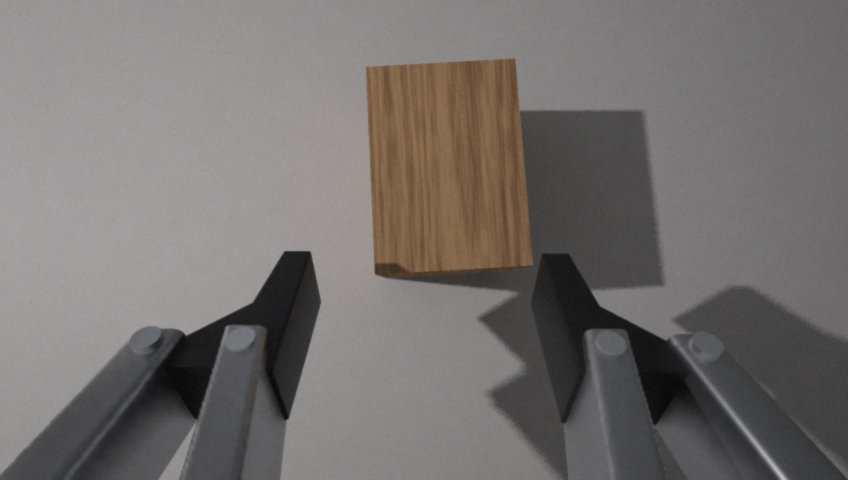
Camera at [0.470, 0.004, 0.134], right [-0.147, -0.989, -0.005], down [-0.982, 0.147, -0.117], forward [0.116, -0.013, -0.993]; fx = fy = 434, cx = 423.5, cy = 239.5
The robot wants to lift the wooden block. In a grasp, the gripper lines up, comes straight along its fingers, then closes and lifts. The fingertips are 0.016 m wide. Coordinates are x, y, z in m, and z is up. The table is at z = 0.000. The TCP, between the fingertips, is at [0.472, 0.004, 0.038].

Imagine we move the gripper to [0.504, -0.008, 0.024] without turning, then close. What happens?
It's held firmly, and lifts cleanly.

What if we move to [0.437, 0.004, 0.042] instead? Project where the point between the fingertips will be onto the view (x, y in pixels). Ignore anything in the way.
[451, 450]

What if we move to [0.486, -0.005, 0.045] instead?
[457, 208]

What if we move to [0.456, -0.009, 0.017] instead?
[481, 334]

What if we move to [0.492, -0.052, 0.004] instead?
[599, 190]

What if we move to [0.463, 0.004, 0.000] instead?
[430, 313]

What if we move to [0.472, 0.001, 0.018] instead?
[435, 280]
